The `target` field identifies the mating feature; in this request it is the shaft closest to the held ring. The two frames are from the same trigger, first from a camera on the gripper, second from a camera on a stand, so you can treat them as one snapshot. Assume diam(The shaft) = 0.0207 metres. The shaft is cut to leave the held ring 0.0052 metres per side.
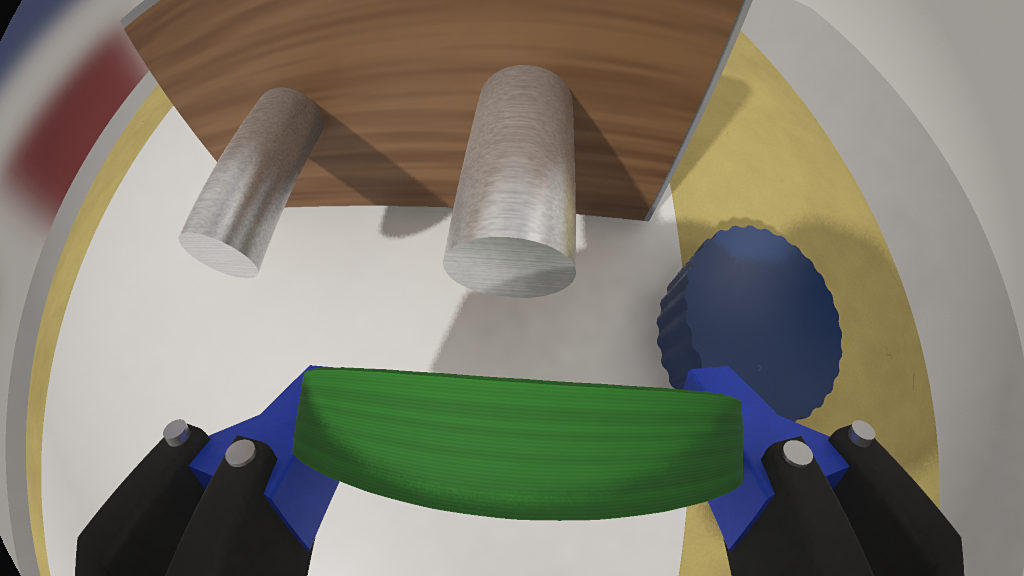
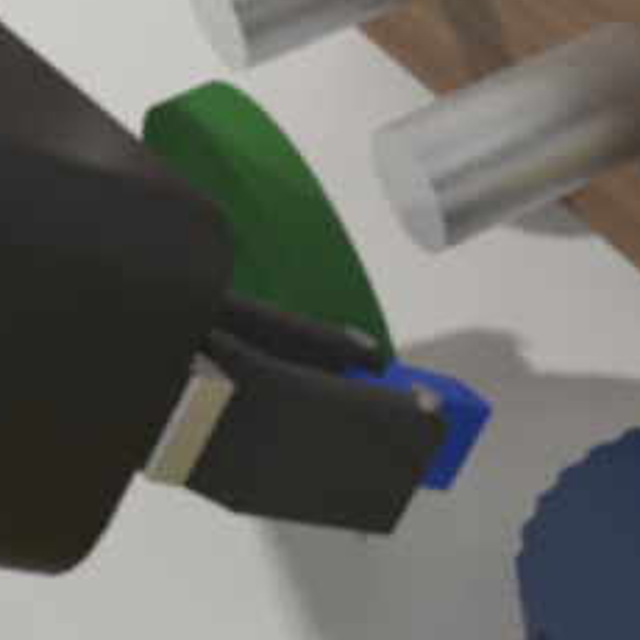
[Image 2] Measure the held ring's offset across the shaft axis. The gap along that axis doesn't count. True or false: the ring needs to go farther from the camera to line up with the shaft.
True
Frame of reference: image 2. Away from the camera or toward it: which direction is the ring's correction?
Away from the camera.
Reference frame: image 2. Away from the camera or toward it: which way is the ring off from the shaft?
toward
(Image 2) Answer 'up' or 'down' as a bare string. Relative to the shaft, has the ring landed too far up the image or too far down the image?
down
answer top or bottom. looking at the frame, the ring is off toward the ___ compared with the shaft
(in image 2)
bottom
